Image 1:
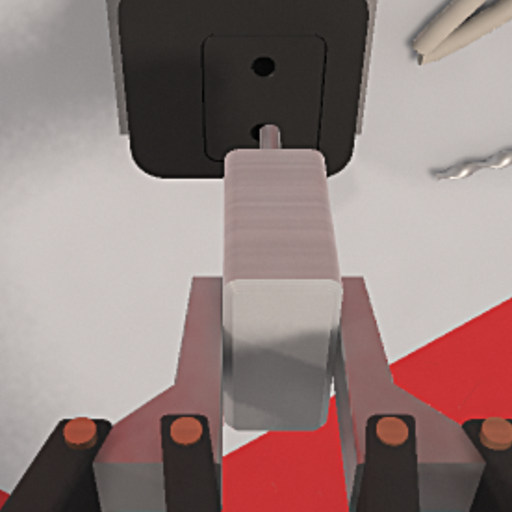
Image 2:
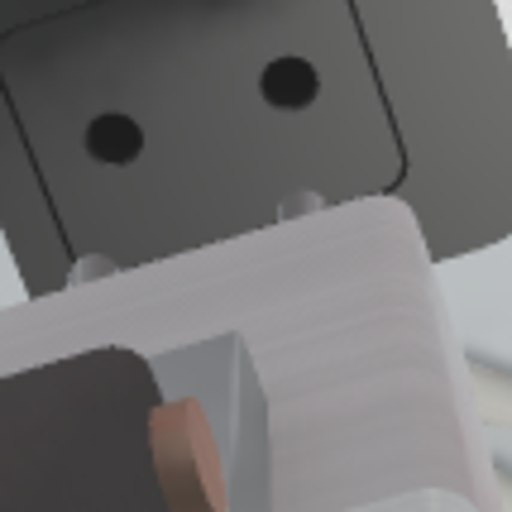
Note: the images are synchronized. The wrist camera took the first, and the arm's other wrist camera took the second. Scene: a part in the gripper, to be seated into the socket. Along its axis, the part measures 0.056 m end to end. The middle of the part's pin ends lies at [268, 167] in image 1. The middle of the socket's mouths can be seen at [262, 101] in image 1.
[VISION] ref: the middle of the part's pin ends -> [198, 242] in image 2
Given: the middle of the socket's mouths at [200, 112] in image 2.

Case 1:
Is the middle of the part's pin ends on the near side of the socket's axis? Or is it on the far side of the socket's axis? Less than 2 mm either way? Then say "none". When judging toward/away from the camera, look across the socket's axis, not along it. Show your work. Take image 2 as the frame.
Image 2: leading end at [198, 242], socket at [200, 112]
Image 1: leading end at [268, 167], socket at [262, 101]
Let g be the gap along the axis, d the offset away from image 2's camera, and s the offset to the right in image 2
s ≈ 0.3 mm
In image 2 it looks 11.1 mm out along the axis: 0.4 g + 0.92 d = 11.1
In image 1 it looks 0.5 mm across the axis (right is positive): 0.9 d + 0.43 s = 0.5
Solving: g = 26.8 mm, d = 0.4 mm
Final answer: none

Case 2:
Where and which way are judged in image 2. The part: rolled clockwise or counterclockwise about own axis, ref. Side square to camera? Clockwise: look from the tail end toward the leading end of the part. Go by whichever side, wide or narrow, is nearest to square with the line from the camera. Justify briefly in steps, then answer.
Across its leading end, its midline runs from [73, 280] to [325, 202]
Square to the camera, that would run from [65, 235] to [332, 248]
So it's rolled about 22° counterclockwise
Final answer: Counterclockwise

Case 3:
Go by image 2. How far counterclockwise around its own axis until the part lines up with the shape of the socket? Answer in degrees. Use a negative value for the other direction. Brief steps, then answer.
Across its leading end, its midline runs from [73, 280] to [325, 202]
Matched to the socket, that would run from [73, 280] to [325, 202]
So it's rolled about 0°
Final answer: 0
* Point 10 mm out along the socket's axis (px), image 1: [263, 124]
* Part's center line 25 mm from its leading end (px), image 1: [272, 243]
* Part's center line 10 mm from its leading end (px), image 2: [195, 301]
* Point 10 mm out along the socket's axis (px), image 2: [199, 154]
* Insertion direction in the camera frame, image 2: [0.02, -0.24, 0.97]
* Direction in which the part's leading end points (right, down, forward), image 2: [0.02, -0.24, 0.97]
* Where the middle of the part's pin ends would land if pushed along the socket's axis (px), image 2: [203, 116]
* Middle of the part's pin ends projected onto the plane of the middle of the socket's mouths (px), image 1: [264, 101]
